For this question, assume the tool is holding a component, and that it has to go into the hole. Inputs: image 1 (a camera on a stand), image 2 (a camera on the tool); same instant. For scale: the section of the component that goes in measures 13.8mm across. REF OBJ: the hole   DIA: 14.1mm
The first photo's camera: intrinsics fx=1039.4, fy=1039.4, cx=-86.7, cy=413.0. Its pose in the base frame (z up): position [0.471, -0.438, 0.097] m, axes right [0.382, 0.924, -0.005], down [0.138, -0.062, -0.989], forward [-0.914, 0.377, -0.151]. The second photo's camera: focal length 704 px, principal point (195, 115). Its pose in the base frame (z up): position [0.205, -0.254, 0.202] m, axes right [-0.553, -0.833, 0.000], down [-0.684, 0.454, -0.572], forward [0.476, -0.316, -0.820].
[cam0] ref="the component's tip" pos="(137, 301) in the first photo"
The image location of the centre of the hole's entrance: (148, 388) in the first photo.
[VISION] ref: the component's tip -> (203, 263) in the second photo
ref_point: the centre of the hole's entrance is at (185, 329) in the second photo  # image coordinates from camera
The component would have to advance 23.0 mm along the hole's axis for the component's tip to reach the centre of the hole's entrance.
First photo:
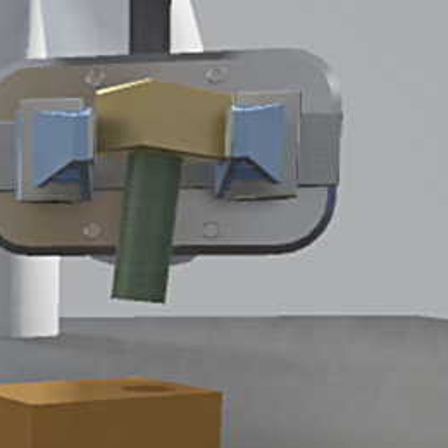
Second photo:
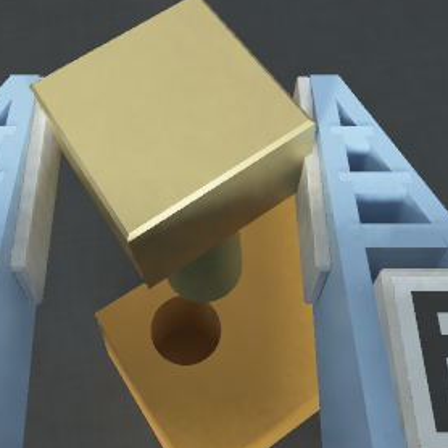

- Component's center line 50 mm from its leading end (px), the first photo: (162, 101)
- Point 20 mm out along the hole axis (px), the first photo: (150, 312)
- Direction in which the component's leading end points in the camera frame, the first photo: [-0.09, 0.99, 0.12]
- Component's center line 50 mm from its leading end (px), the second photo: (167, 111)
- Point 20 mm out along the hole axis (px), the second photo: (184, 292)
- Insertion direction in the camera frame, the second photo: [0.00, 0.57, 0.82]
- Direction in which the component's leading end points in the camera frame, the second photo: [0.09, 0.53, 0.84]
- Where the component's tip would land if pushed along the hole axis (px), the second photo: (202, 309)
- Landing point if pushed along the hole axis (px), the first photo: (135, 390)
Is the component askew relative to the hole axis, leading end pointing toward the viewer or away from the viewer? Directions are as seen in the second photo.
Away
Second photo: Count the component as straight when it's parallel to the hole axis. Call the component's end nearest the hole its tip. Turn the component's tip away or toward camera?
toward
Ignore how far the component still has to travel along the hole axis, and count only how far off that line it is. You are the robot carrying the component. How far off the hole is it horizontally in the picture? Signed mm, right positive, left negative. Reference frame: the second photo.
+3 mm
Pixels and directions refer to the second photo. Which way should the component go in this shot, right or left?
It should go left.
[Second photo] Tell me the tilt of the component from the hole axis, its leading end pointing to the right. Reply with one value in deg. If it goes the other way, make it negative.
5.4
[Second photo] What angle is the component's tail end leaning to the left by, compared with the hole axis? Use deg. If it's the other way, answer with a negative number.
5.4
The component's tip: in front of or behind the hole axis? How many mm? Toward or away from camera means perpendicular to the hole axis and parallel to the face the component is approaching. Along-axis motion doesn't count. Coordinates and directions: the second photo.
Behind, 4 mm
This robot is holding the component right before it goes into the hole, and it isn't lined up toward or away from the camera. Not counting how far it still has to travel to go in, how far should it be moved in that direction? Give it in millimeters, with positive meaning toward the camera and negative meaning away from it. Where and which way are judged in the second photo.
+4 mm
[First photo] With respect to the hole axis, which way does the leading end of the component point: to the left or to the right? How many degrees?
Left, 5.3°
